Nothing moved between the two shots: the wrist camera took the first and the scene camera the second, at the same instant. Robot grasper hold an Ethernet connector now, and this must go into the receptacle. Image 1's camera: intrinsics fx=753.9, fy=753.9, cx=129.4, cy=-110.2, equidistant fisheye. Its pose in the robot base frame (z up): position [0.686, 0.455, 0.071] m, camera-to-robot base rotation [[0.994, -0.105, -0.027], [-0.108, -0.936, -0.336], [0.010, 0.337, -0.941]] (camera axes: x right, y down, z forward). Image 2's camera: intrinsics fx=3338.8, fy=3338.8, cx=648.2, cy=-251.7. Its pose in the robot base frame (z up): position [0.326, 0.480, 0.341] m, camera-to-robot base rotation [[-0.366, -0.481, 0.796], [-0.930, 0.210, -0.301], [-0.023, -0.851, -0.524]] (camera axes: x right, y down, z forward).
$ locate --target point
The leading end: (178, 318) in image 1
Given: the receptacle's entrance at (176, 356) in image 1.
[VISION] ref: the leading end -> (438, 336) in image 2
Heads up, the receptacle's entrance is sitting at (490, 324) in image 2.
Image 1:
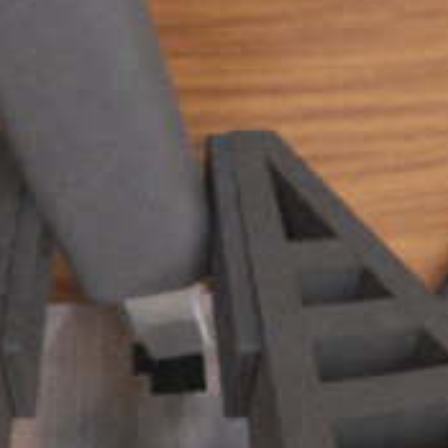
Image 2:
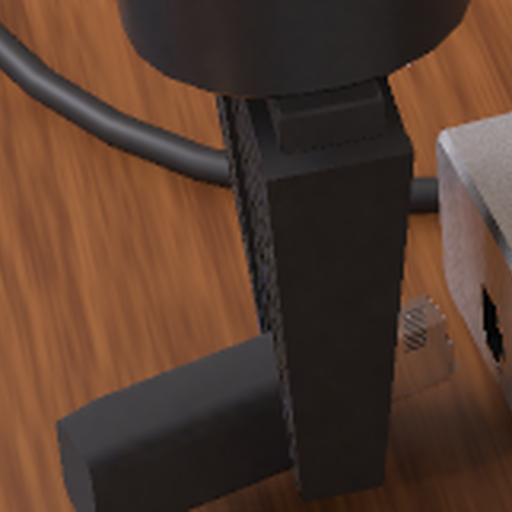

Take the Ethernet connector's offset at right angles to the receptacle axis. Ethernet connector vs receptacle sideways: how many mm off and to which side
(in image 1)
0.8 mm, right
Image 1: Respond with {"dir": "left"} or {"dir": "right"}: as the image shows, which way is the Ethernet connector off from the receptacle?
{"dir": "right"}
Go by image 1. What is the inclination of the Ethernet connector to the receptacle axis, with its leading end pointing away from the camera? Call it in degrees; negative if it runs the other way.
0.2
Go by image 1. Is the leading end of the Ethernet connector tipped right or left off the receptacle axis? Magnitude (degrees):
9.4° right
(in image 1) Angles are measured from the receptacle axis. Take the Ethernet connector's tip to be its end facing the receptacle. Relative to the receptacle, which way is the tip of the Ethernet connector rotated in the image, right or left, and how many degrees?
Right, 9.4 degrees
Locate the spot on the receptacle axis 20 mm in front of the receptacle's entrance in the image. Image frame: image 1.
(163, 255)
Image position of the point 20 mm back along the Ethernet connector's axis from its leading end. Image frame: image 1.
(134, 208)
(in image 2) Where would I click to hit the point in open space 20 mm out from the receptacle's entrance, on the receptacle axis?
(360, 360)
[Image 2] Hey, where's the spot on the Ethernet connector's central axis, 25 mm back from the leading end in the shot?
(283, 398)
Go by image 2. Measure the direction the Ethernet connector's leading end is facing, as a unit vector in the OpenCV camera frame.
[0.86, -0.28, 0.43]
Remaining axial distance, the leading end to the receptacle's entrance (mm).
7.8 mm
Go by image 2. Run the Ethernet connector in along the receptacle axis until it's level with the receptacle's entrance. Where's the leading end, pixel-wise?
(489, 322)
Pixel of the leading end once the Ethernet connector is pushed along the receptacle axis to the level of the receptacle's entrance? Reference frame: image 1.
(182, 353)
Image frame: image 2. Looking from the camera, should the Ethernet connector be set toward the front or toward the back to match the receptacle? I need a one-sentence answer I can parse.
It should be set toward the front.
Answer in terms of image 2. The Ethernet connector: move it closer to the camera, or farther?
Closer
